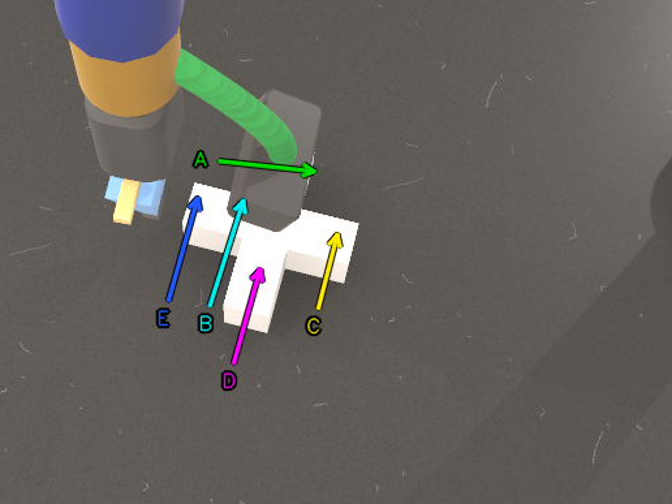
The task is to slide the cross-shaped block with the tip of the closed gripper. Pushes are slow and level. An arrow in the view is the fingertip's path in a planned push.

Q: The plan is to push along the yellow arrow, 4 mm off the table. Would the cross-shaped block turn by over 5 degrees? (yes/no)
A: yes
